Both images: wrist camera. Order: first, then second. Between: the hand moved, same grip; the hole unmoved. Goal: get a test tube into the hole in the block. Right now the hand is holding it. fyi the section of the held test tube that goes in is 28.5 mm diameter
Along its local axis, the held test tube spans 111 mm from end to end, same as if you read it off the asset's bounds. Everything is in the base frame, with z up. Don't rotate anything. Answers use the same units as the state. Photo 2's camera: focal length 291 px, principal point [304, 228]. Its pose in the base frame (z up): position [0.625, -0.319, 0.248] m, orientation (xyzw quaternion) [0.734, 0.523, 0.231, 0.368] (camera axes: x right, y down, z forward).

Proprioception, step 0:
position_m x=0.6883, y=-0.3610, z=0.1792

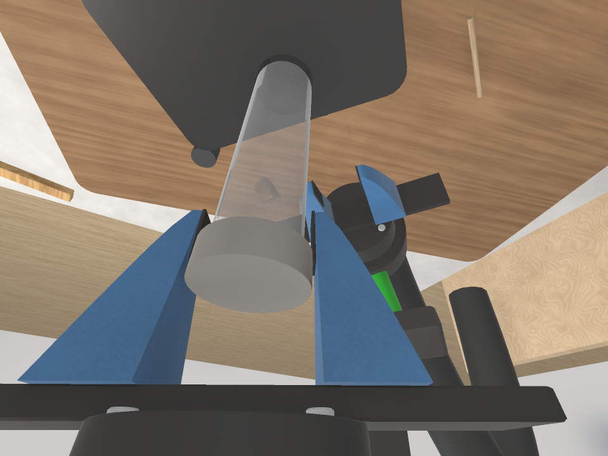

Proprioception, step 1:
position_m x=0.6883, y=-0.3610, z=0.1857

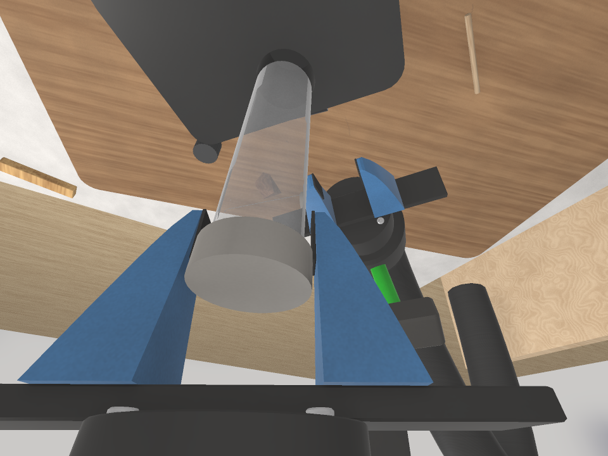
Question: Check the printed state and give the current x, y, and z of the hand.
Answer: x=0.6883, y=-0.3610, z=0.1857

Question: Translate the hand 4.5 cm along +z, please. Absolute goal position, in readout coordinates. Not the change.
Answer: x=0.6883, y=-0.3610, z=0.2307

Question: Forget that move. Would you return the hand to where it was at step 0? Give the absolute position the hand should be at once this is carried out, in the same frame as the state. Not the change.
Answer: x=0.6883, y=-0.3610, z=0.1792
